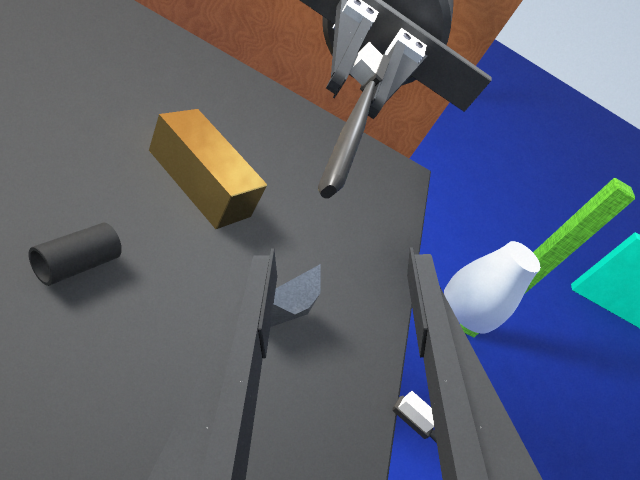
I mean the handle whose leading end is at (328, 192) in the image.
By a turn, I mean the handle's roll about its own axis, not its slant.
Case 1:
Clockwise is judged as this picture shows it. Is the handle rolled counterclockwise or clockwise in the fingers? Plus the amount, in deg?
clockwise, 12 degrees
